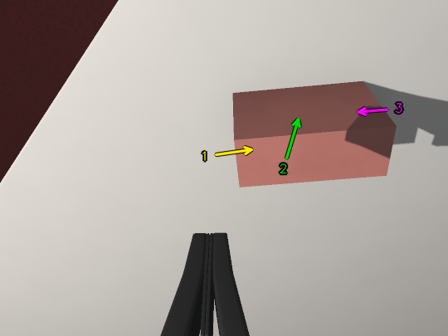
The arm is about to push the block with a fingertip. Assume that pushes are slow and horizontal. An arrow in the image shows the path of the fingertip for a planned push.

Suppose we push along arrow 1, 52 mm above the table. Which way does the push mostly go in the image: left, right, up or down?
right

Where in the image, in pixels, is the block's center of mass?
[304, 131]

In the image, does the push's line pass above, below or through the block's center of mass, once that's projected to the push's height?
Through it

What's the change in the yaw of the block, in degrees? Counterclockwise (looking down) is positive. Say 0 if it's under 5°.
0
